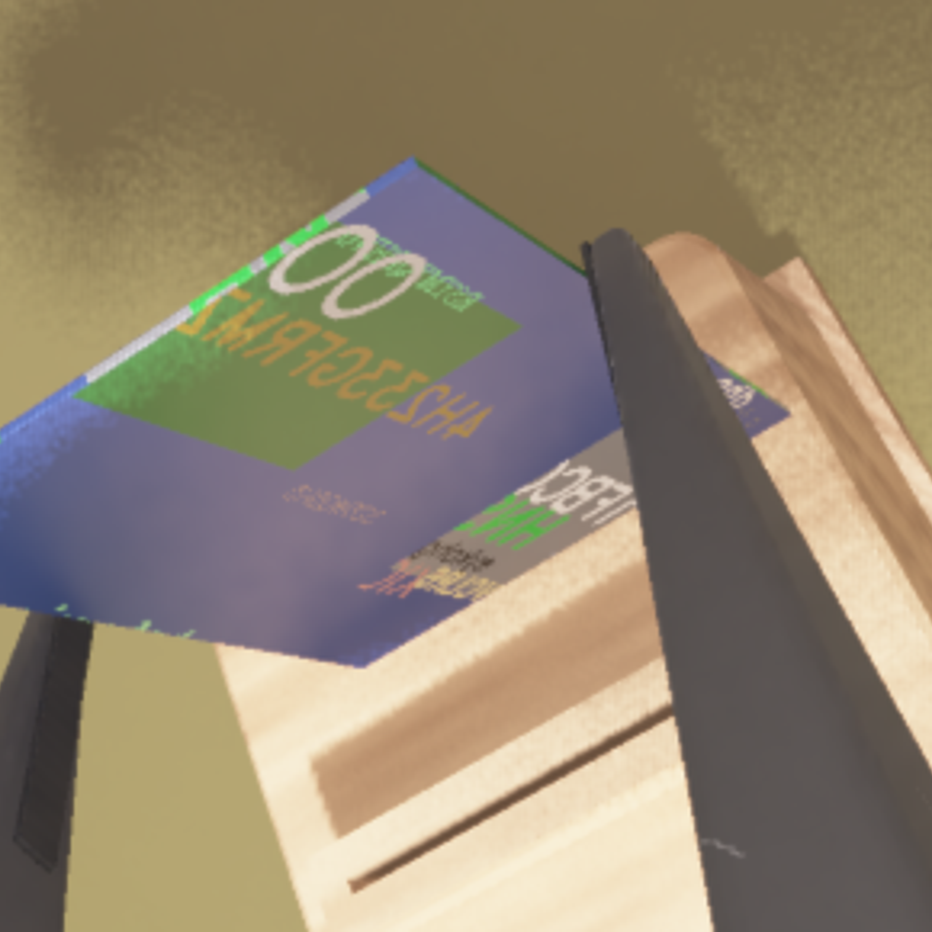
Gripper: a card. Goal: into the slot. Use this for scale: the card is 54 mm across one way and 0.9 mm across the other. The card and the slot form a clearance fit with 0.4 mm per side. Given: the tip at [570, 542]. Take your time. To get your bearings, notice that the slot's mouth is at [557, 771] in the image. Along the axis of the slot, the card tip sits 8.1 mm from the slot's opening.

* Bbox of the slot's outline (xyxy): [351, 643, 777, 892]
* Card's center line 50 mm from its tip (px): [343, 461]
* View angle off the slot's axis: 23.9°
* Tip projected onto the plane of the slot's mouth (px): [600, 552]
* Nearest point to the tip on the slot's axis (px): [524, 768]
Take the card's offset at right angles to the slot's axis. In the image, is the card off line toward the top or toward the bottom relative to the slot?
Toward the top
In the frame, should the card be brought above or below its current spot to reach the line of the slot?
Below
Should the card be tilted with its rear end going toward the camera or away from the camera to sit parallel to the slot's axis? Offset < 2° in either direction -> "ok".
ok
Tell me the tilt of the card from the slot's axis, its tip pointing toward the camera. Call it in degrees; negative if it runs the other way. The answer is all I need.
-1.3
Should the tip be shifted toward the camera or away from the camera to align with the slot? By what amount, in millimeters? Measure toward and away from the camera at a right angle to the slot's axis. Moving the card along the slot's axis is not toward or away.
Away, 1.5 mm
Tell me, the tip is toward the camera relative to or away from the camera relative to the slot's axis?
Toward
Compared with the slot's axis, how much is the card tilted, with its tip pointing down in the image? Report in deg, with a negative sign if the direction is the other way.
+0.5
